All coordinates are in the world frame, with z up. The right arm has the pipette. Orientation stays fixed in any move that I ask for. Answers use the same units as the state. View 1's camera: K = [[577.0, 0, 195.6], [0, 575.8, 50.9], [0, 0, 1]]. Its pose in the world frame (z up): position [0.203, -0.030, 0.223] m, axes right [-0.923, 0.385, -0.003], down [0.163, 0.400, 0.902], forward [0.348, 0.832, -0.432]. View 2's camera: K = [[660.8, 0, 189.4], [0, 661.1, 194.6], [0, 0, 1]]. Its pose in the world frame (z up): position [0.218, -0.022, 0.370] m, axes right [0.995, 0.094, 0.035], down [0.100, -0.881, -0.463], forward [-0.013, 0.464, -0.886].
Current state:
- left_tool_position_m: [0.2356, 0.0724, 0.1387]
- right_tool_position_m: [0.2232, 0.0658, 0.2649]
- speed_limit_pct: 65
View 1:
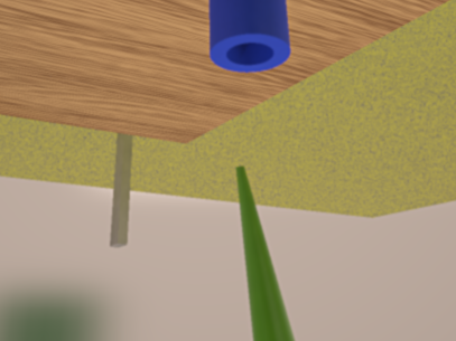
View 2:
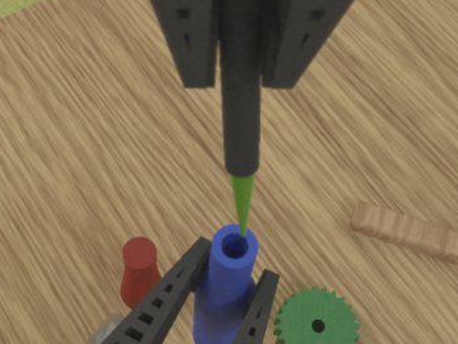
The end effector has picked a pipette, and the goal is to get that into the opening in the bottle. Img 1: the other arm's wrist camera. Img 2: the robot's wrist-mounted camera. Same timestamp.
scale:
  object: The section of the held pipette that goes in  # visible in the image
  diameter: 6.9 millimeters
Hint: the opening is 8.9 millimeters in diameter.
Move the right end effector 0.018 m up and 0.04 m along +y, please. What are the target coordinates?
[0.2232, 0.1058, 0.2829]

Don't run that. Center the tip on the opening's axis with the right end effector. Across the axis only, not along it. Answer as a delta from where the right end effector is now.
[-0.0011, 0.0051, 0.0002]
